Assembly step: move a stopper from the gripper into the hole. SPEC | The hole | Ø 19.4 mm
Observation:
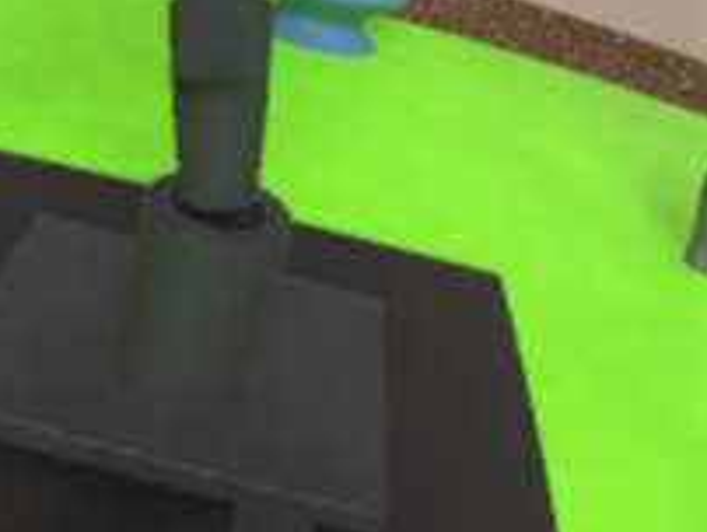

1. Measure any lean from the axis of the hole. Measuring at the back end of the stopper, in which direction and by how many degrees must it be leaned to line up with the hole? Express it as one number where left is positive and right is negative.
-10.6°

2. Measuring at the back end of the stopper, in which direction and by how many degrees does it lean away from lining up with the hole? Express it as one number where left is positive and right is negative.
+10.6°
